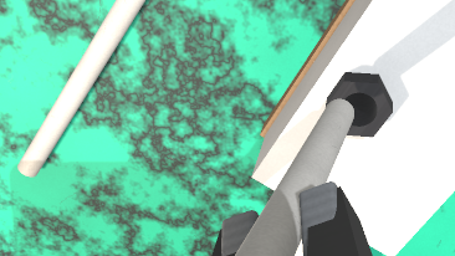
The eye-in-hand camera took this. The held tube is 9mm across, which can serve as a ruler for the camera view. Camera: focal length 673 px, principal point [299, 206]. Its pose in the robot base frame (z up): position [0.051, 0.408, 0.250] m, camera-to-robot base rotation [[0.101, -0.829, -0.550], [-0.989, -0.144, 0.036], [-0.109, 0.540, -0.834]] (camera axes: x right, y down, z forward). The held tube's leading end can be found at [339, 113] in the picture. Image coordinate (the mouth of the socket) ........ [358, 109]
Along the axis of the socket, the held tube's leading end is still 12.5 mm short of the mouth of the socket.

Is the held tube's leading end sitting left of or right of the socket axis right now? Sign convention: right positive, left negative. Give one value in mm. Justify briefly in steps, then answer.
Leading end at [339, 113], socket at [358, 109]
Gap along the axis ≈ 12.5 mm
Pushed straight in, it lands at [342, 96]
Its miss has a component of 18.3 px left
Scale that way ≈ 3.15 px/mm
Offset = 18.3 / 3.15 = 5.8 mm
=> -5.8
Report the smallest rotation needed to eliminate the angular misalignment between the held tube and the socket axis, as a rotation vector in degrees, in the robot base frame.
[5, -10, 0]
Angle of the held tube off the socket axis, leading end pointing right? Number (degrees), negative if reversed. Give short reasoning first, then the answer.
Leading end at [339, 113]
50 mm back along its center line: [312, 166]
If it were straight, that would be at [327, 202]
The difference has a component of 18.5 px left
At about 4.23 px/mm, that's 18.5 / 4.23 = 4.4 mm
Its rear end leans asin(4.4 / 50) = 5° that way, so its leading end points right
=> 5
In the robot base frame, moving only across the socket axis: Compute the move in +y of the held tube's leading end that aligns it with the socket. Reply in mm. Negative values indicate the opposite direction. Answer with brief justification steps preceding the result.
Move right ≈ 5.8 mm, along [0.04, -1.00, 0.00]
Move away from the camera ≈ 3.9 mm, along [-1.00, -0.04, 0.00]
y: 5.8 × -1.0 + 3.9 × -0.04 = -6.0 mm
=> -6.0
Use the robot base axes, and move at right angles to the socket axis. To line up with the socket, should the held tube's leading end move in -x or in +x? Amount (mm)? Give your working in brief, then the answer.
Move right ≈ 5.8 mm, along [0.04, -1.00, 0.00]
Move away from the camera ≈ 3.9 mm, along [-1.00, -0.04, 0.00]
x: 5.8 × 0.04 + 3.9 × -1.0 = -3.7 mm
=> -x, 3.7 mm
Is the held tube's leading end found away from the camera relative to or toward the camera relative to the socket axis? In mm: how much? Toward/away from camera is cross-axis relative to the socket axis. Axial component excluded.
toward, 3.9 mm
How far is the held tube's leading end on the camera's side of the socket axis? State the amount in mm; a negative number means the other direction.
3.9
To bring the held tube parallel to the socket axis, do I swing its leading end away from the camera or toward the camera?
toward
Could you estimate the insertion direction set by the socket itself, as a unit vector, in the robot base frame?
[0.00, 0.00, -1.00]
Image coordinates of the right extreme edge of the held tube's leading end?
[354, 115]
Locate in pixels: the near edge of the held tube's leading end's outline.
[341, 99]
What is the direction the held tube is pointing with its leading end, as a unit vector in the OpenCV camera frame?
[0.18, -0.37, 0.91]
